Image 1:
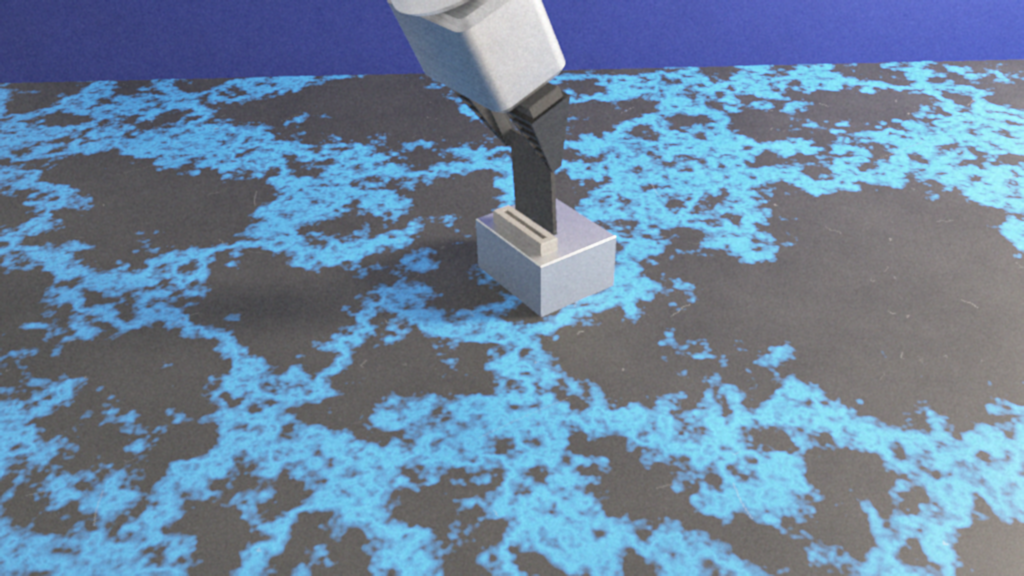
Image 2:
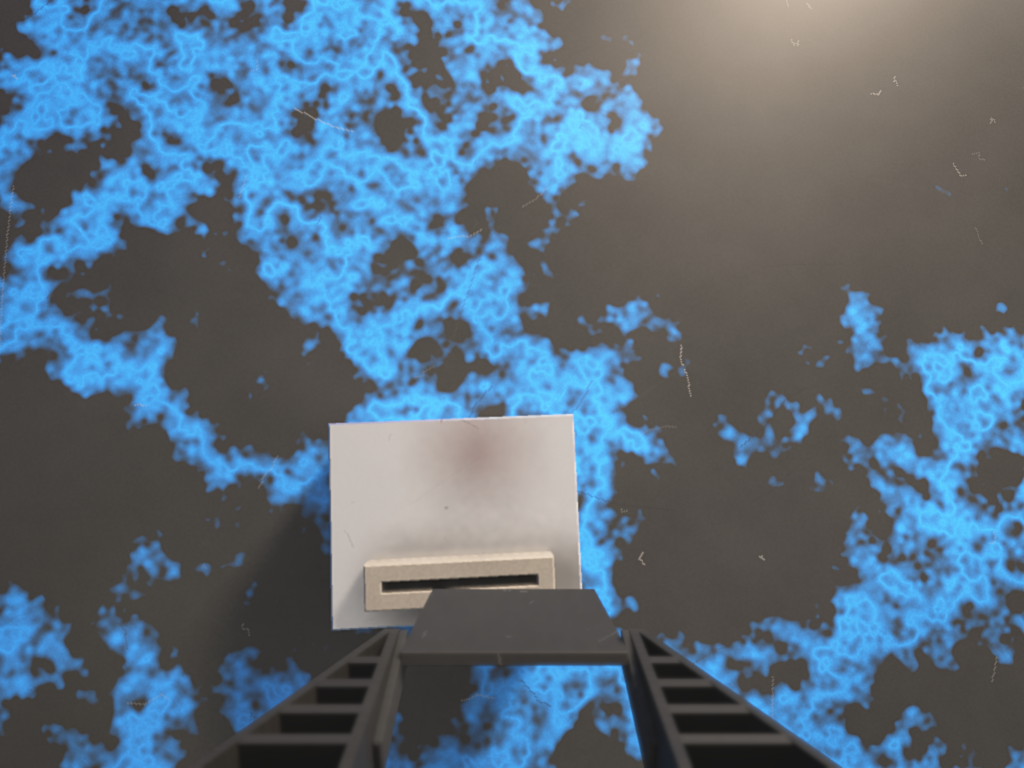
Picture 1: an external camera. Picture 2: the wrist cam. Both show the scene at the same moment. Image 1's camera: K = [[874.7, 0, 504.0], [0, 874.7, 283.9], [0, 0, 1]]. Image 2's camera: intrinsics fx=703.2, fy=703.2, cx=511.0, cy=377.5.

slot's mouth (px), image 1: (524, 223)
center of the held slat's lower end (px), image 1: (535, 221)
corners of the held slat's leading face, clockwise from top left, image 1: (515, 209), (518, 208), (557, 234), (553, 235)
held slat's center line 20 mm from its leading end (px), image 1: (533, 188)
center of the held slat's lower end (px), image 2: (513, 593)
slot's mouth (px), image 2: (459, 583)
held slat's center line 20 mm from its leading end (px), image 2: (513, 615)
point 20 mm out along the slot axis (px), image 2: (457, 601)
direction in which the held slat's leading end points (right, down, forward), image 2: [0.00, 0.08, 1.00]
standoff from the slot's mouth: 7.7 mm
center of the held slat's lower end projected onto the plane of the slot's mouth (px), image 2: (511, 587)
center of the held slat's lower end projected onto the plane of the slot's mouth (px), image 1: (535, 234)
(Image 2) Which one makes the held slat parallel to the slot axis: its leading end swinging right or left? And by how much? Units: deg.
left, 3°
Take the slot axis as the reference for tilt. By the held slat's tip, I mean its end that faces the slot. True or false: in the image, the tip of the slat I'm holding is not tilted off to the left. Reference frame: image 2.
True
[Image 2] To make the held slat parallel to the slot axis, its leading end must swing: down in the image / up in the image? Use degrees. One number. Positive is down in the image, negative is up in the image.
+1
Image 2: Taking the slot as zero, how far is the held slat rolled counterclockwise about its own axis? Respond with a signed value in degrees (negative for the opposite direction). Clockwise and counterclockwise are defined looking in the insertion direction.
-2
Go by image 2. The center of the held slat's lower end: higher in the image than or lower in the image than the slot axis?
lower
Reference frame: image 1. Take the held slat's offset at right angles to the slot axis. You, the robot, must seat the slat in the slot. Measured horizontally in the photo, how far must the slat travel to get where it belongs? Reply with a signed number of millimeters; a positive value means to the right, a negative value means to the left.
-6.2 mm
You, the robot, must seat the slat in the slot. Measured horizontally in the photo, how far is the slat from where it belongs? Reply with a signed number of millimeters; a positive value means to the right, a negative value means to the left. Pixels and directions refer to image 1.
+6.2 mm
